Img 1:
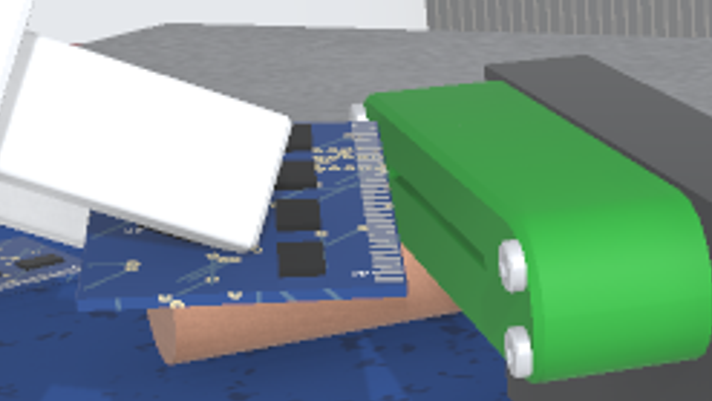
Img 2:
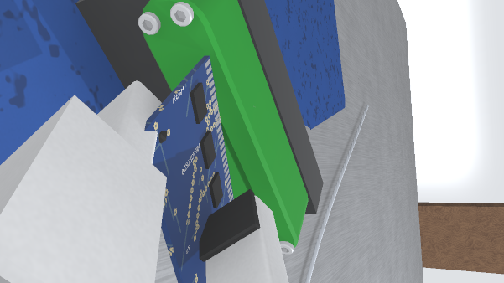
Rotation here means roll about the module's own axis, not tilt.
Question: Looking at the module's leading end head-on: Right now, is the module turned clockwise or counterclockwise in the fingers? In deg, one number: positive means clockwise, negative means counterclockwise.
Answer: -29.8
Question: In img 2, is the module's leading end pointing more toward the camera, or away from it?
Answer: Away
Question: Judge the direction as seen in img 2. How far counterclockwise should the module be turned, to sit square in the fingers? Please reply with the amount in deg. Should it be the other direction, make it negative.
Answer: 29.8
